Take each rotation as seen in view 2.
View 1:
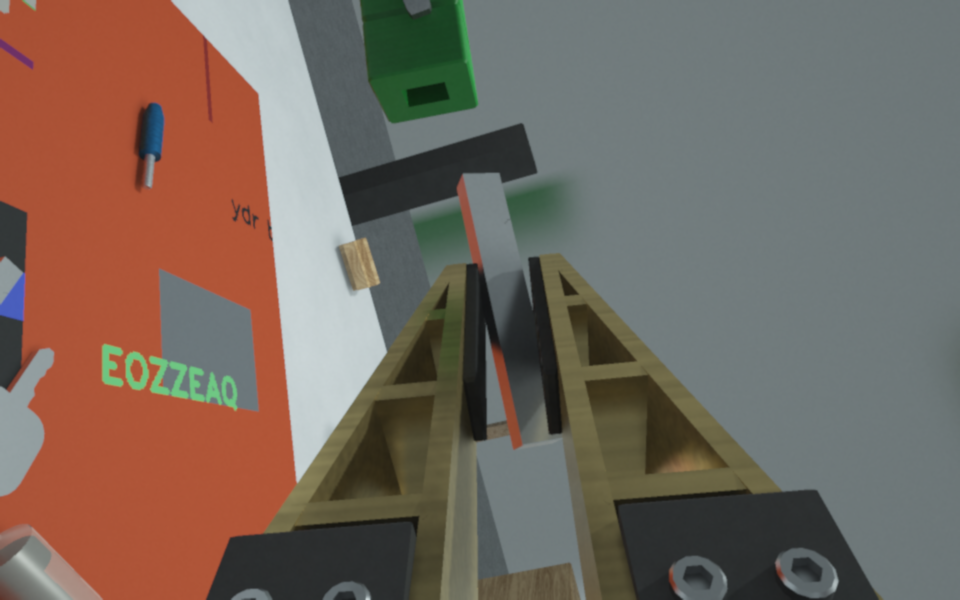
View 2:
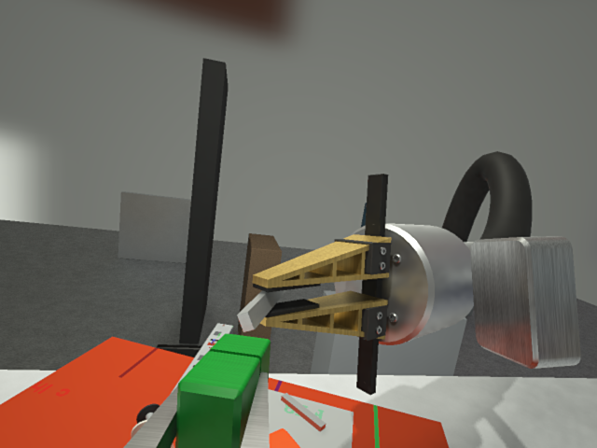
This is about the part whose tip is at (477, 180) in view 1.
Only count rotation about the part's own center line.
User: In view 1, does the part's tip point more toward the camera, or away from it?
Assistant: away
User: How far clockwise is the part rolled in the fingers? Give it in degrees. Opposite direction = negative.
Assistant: -21
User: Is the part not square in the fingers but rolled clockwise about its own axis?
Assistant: no
